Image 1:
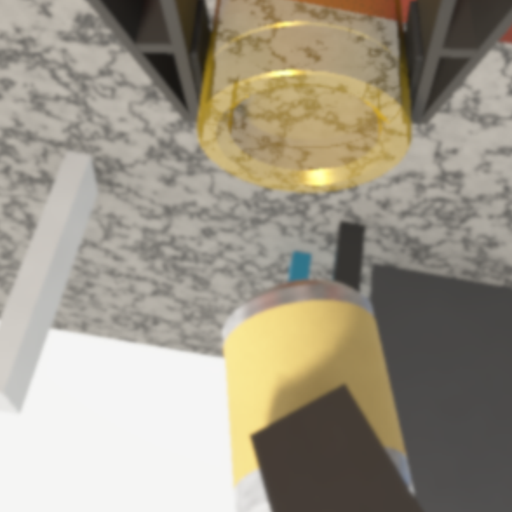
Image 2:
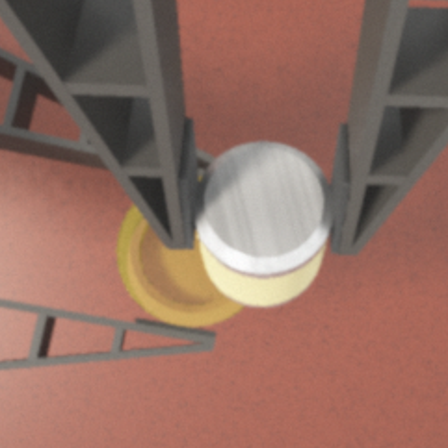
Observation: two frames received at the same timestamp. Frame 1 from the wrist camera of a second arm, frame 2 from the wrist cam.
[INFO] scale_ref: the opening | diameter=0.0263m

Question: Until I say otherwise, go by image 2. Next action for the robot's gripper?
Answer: Swing the held can's back end 5° right and 11° down in the image, pivoting on its leading end. Shift the held can 14.2 mm left and 3.0 mm up in the image. Then guide it straight in.
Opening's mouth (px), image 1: (304, 140)
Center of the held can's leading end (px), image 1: (296, 312)
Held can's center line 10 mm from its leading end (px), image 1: (305, 372)
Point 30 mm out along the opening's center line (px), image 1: (298, 315)
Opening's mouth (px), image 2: (194, 249)
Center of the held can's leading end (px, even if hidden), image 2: (262, 252)
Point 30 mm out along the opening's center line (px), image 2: (194, 234)
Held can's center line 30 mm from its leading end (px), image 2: (263, 203)
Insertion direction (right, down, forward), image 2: [-0.12, 0.15, 0.98]
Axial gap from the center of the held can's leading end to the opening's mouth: 24.1 mm
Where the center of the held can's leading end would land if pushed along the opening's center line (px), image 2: (253, 262)
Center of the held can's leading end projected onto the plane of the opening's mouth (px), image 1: (301, 183)

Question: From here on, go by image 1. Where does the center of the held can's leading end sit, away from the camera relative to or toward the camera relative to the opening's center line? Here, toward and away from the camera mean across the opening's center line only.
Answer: Away

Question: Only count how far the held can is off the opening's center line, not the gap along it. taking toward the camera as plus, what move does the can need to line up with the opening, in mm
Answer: +14.5 mm

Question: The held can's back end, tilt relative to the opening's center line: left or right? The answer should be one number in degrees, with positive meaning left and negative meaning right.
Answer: -10
